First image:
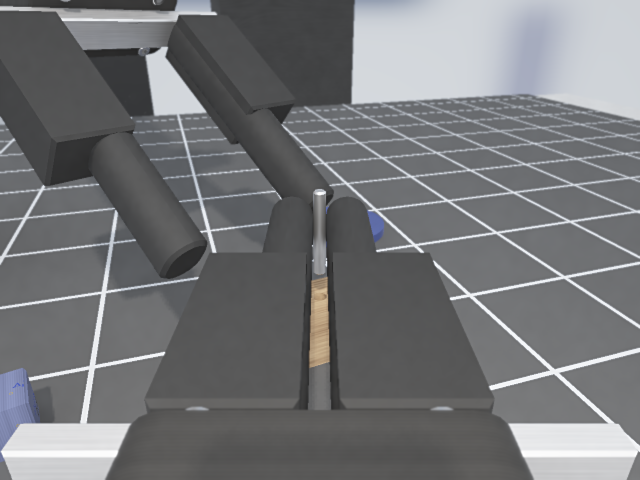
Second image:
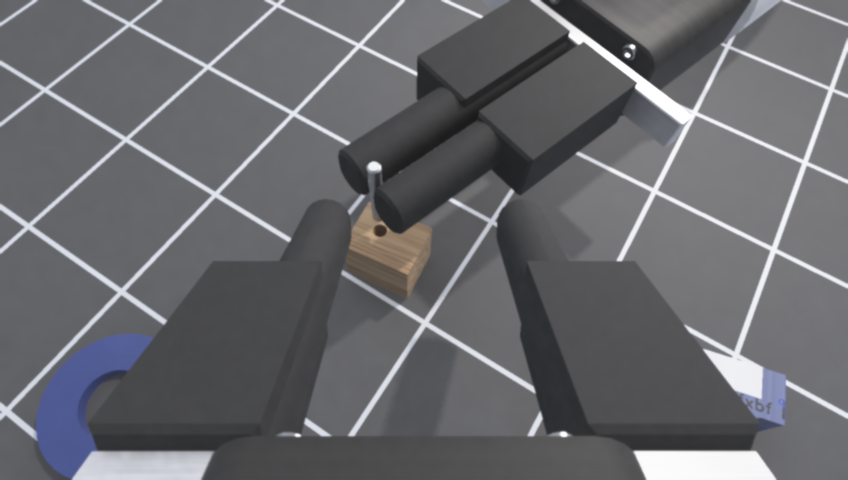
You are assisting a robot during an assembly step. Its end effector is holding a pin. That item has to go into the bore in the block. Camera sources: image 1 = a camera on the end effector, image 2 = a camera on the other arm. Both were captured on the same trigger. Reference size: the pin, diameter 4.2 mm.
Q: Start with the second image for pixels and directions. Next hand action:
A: It's lined up and straight, so guide it straight in.
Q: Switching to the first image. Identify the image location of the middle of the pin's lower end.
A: (319, 272)
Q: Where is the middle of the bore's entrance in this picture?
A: (319, 296)
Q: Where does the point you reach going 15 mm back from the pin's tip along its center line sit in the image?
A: (319, 233)
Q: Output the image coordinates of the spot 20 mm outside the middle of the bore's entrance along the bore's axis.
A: (319, 245)
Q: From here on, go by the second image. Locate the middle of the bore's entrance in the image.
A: (380, 230)
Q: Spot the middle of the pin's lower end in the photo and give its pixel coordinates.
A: (378, 217)
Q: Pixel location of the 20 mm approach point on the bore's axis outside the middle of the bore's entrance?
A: (377, 201)
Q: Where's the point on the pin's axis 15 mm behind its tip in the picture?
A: (376, 193)
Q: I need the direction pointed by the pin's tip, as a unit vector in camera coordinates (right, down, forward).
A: [-0.03, 0.45, 0.89]
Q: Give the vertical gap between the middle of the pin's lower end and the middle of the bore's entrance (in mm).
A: 9.7
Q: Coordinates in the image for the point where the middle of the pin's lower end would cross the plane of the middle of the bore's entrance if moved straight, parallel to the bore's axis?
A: (380, 230)
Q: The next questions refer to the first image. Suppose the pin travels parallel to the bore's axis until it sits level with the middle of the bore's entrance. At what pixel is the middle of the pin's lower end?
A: (319, 296)
